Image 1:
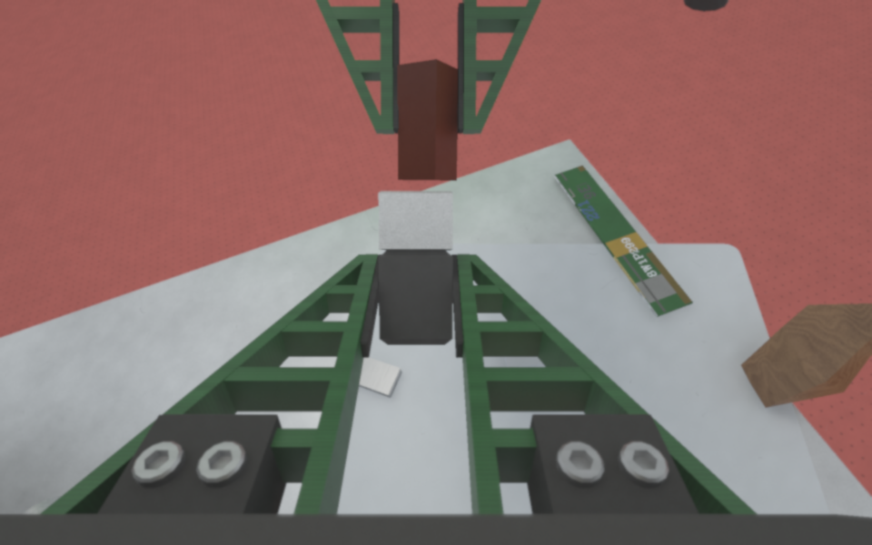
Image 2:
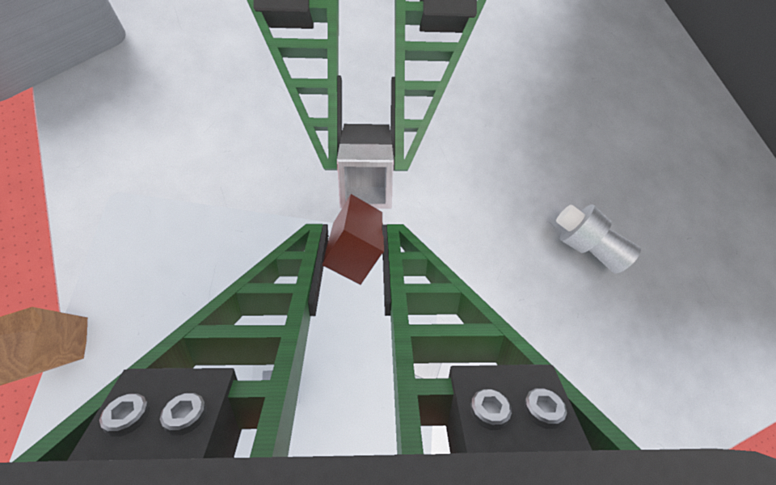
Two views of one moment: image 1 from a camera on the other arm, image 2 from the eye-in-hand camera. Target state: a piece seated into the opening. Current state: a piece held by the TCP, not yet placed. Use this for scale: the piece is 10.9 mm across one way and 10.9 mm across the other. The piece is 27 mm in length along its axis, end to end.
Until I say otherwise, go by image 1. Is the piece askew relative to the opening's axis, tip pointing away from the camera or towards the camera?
away

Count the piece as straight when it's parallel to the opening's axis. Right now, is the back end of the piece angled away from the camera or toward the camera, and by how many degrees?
Toward the camera, 10.2 degrees

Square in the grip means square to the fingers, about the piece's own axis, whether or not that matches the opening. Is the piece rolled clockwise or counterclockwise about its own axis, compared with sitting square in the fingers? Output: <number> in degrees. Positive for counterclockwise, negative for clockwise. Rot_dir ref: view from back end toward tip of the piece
-30.8

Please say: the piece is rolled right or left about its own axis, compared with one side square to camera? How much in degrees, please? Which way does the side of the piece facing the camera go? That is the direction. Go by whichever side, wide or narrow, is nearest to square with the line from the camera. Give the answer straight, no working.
left, 31.8 degrees

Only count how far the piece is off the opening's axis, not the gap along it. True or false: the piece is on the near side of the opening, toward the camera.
False

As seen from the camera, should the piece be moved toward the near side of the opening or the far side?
near

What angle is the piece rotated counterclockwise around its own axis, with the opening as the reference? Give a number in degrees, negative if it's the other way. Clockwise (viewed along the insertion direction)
-30.7

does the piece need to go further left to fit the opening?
yes

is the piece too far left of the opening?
no

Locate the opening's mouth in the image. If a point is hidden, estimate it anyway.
[417, 196]

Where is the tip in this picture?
[427, 180]

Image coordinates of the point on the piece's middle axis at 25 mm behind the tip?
[428, 75]

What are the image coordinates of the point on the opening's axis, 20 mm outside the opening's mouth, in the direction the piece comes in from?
[417, 111]

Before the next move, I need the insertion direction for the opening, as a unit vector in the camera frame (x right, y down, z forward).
[0.00, 1.00, 0.03]

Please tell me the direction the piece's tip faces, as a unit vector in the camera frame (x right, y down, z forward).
[-0.01, 0.98, 0.21]

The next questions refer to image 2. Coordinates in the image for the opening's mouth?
[365, 186]

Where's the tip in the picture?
[357, 217]

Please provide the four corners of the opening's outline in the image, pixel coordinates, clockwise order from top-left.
[344, 166], [386, 167], [385, 204], [345, 203]

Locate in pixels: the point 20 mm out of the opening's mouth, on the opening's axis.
[364, 221]

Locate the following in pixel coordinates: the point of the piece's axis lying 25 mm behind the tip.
[352, 255]

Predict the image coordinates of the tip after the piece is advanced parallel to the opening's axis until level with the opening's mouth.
[358, 208]

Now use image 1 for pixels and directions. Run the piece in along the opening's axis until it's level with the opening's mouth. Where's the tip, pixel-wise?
[427, 200]
